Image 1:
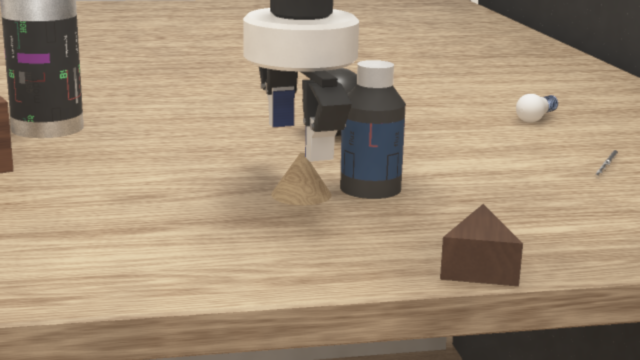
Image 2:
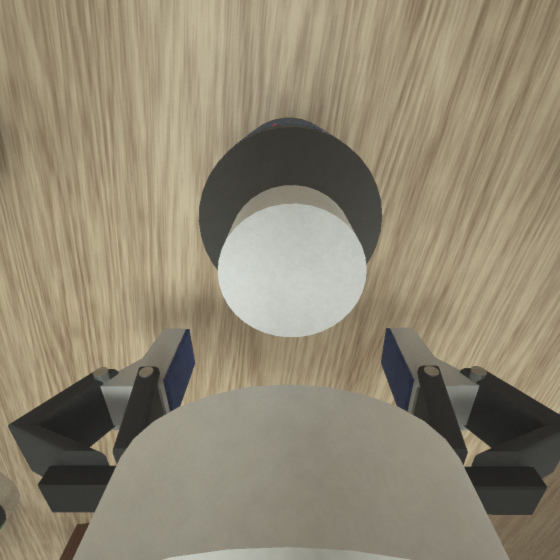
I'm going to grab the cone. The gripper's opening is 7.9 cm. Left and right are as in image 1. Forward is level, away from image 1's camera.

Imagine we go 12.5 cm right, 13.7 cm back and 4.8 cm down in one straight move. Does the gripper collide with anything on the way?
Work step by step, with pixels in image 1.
Path of the gripper's tip: (299, 140) to (488, 277)
Height above the table: 4.4 cm to -0.4 cm
After 6.3 cm, a finger hits the bottle at (343, 119).
Answer: Yes.
